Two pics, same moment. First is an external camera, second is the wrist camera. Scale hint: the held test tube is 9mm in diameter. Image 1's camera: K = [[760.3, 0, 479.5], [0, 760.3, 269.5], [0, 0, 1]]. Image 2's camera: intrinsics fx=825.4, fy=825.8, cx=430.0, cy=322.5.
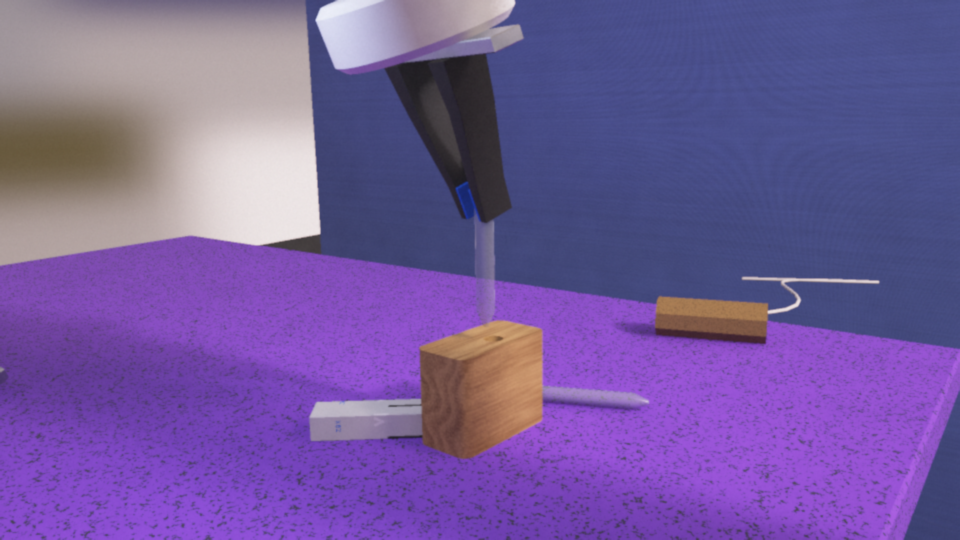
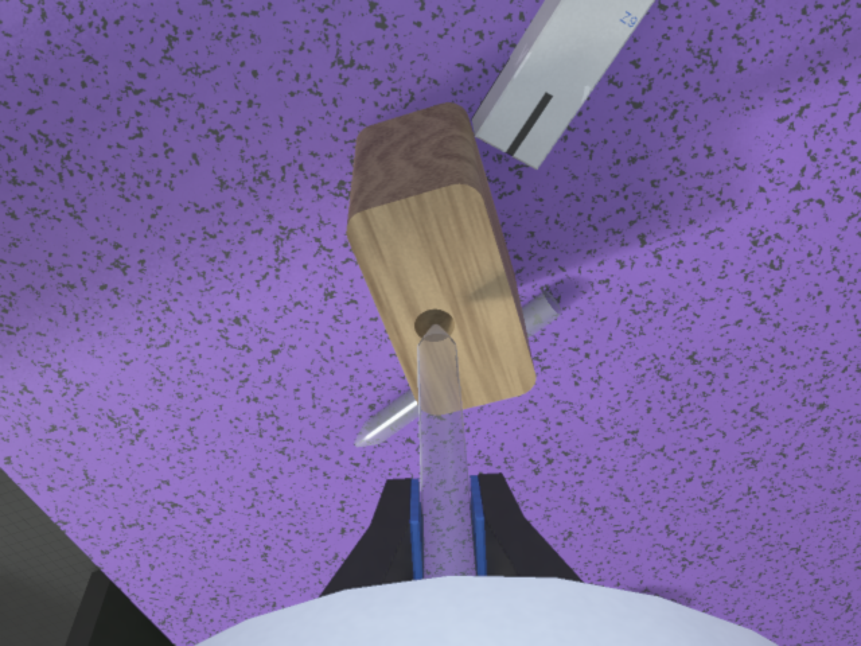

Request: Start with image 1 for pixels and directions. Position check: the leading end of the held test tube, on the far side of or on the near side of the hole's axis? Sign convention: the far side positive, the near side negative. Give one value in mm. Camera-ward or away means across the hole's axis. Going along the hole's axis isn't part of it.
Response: -2.2

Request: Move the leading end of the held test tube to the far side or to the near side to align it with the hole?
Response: Far side
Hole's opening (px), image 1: (493,338)
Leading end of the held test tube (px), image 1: (486,326)
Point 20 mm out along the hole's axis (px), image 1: (492,299)
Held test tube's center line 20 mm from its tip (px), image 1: (485,286)
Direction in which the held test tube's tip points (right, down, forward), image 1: [0.02, 0.98, 0.21]
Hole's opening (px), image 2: (434,325)
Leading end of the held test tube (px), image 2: (435,328)
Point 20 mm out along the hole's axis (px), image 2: (437,378)
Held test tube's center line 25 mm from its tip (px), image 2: (439,398)
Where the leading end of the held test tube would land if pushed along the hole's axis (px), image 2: (434,311)
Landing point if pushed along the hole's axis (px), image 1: (486,340)
